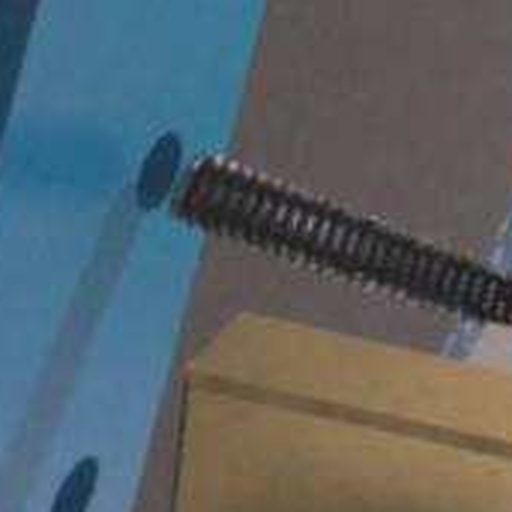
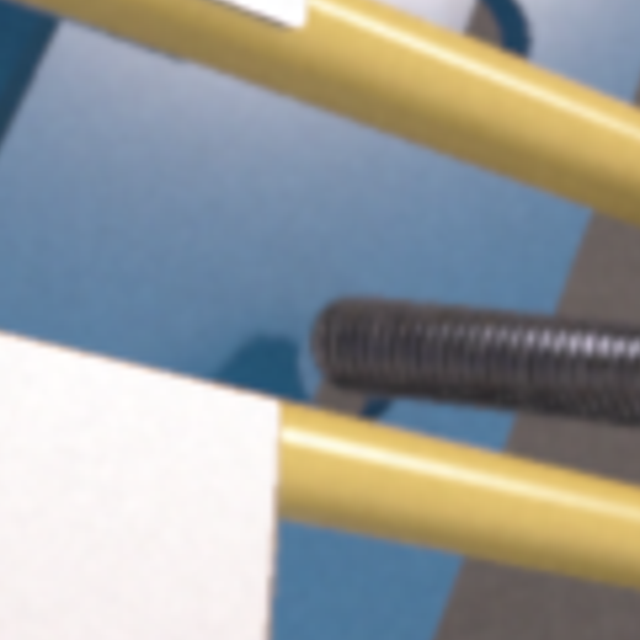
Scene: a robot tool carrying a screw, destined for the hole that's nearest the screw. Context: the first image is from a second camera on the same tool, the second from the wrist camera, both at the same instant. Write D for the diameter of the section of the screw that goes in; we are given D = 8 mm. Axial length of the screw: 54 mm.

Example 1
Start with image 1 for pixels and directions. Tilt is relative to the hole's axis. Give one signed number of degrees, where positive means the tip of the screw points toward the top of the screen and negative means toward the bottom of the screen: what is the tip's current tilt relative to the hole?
8

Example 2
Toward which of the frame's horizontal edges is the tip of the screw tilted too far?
Toward the top edge

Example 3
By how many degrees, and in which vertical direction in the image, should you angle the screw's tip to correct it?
8° down

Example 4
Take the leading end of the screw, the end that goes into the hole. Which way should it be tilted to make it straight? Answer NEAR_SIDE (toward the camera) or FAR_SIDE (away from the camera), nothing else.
FAR_SIDE

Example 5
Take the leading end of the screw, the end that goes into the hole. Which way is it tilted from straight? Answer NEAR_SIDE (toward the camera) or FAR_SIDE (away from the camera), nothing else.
NEAR_SIDE

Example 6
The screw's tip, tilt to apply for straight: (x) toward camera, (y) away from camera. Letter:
y

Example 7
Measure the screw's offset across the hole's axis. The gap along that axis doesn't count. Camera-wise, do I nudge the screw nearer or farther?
farther

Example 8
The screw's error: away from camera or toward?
Toward the camera.
